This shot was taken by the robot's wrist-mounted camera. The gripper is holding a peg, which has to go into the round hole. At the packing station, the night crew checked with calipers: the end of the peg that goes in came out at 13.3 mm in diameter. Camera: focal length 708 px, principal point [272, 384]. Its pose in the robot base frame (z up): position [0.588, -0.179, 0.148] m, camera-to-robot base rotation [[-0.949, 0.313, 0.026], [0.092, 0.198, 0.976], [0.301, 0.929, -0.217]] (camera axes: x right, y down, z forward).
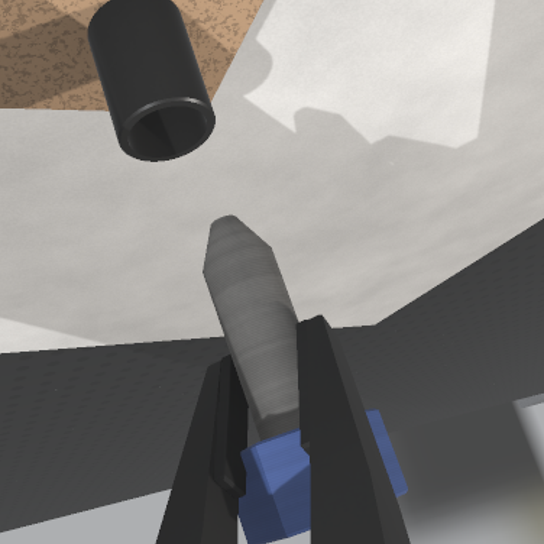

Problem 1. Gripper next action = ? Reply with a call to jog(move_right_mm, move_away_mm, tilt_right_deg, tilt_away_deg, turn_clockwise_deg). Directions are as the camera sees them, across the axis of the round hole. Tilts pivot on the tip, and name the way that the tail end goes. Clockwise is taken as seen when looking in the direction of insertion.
jog(-4.8, -0.9, -1, -3, 0)
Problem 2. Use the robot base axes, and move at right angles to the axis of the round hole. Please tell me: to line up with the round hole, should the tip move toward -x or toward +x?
+x
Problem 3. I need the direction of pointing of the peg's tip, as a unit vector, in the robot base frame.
[0.02, -0.05, -1.00]
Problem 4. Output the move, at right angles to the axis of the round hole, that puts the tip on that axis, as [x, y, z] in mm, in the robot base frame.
[4.8, -1.1, 0.0]
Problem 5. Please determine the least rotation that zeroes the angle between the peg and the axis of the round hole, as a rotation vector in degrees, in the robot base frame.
[3, 1, 0]
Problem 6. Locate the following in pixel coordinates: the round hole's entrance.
[168, 133]
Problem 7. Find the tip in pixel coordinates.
[223, 222]
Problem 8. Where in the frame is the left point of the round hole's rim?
[129, 145]
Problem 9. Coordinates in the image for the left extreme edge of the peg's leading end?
[210, 226]
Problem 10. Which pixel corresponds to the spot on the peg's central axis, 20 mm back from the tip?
[259, 321]
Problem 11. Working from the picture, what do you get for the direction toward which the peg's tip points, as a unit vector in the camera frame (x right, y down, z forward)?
[-0.33, -0.93, 0.17]
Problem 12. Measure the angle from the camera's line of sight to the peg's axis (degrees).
67
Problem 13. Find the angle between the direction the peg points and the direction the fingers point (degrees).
39
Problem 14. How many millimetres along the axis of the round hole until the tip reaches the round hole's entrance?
20 mm
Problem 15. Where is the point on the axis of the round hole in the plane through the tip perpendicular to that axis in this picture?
[198, 228]
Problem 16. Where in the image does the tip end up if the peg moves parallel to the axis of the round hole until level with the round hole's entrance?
[193, 128]
